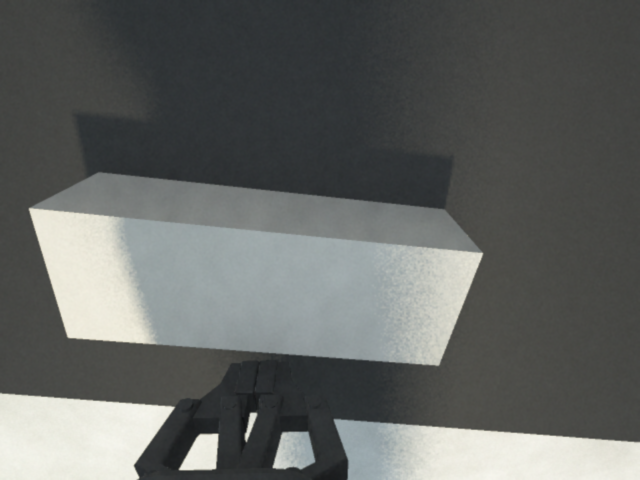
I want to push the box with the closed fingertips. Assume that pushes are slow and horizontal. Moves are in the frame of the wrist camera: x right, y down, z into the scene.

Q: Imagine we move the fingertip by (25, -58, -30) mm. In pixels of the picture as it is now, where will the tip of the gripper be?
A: (321, 223)

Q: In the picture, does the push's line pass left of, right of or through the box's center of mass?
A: Right of it

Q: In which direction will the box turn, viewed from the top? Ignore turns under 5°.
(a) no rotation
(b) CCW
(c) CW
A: b
